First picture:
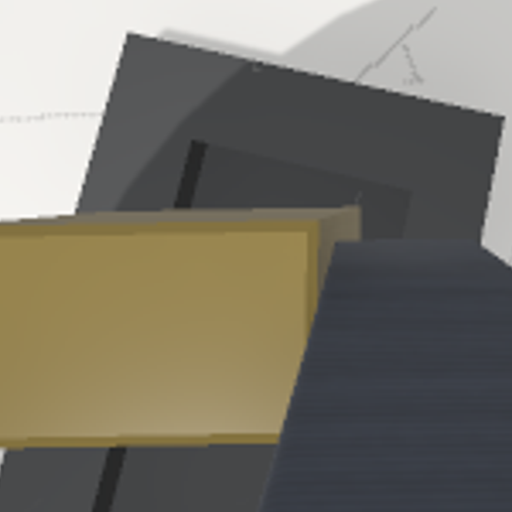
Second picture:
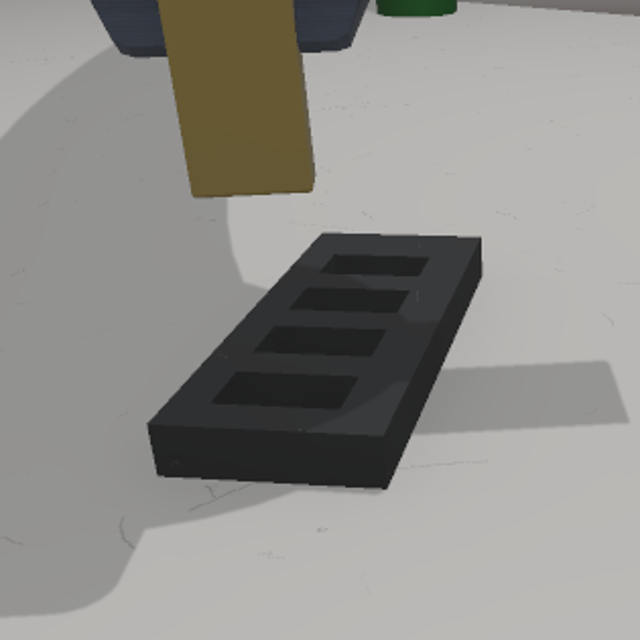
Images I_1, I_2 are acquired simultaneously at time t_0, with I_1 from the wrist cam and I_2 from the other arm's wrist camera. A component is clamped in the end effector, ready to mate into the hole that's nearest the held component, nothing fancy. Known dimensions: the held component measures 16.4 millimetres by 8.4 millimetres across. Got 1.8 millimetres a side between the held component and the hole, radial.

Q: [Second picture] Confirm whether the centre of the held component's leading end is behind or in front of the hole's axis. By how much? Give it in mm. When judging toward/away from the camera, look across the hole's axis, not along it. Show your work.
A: Leading end at (255, 188), hole at (286, 389)
Gap along the axis ≈ 30.2 mm
Pushed straight in, it lands at (281, 386)
Its miss has a component of 3.4 px away from the viewer
Scale that way ≈ 2.62 px/mm
Offset = 3.4 / 2.62 = 1.3 mm
Final answer: 1.3 mm behind
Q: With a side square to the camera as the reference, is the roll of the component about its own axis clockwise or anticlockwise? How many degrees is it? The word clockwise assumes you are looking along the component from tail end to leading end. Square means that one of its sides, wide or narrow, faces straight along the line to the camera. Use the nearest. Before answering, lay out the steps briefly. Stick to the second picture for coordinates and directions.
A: Across its leading end, its midline runs from (199, 191) to (311, 185)
Square to the camera, that would run from (199, 192) to (311, 183)
So it's rolled about 7° clockwise
Final answer: 7 degrees clockwise
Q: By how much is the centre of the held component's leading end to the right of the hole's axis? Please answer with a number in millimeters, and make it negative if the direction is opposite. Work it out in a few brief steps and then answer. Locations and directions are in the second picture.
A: Leading end at (255, 188), hole at (286, 389)
Gap along the axis ≈ 30.2 mm
Pushed straight in, it lands at (281, 386)
Its miss has a component of 4.3 px to the left
Scale that way ≈ 6.57 px/mm
Offset = 4.3 / 6.57 = 0.7 mm
Final answer: -0.7
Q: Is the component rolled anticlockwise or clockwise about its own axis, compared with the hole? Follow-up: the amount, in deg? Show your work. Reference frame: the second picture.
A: Across its leading end, its midline runs from (199, 191) to (311, 185)
Matched to the hole, that would run from (202, 187) to (309, 188)
So it's rolled about 13° anticlockwise
Final answer: 13 degrees anticlockwise
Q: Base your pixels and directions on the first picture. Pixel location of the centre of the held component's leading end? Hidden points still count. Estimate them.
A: (229, 280)
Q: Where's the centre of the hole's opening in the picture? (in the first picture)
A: (283, 236)
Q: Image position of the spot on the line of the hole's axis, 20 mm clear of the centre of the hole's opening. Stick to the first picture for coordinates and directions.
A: (244, 250)
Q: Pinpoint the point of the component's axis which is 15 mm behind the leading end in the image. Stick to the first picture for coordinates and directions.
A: (179, 304)
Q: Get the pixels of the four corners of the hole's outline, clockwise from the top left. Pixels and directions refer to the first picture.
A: (191, 139), (412, 190), (381, 339), (152, 284)
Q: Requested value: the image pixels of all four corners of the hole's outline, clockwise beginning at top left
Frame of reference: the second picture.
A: (236, 371), (359, 376), (339, 409), (209, 403)
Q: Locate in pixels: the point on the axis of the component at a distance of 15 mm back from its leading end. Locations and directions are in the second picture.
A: (239, 73)
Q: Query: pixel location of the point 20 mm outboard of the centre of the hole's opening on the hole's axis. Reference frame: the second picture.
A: (270, 262)
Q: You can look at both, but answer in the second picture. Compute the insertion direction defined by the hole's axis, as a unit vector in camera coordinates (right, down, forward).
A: [0.01, 0.84, 0.54]
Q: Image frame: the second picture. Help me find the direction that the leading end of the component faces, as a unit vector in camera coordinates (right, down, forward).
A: [0.03, 0.84, 0.54]
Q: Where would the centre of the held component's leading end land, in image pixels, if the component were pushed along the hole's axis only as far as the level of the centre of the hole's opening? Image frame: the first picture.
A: (292, 251)
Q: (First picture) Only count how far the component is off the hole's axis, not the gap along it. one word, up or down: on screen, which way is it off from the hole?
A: down
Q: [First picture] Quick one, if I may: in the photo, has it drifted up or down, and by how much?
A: Down, 1.2 mm
